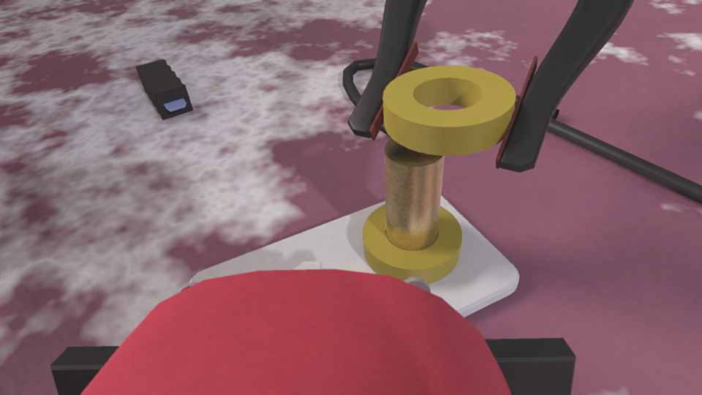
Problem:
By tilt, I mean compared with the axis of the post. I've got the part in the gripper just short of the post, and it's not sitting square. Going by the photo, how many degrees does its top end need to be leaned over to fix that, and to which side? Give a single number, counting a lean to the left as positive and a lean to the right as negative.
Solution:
-2°
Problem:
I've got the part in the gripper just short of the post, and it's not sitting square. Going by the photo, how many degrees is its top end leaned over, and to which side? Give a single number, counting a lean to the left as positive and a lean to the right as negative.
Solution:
2°
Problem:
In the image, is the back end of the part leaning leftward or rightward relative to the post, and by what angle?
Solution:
Leftward, 2°
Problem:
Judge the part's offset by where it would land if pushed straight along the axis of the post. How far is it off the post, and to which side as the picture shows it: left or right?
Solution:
8.4 mm to the right
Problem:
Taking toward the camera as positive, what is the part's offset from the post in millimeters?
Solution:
2.2 mm
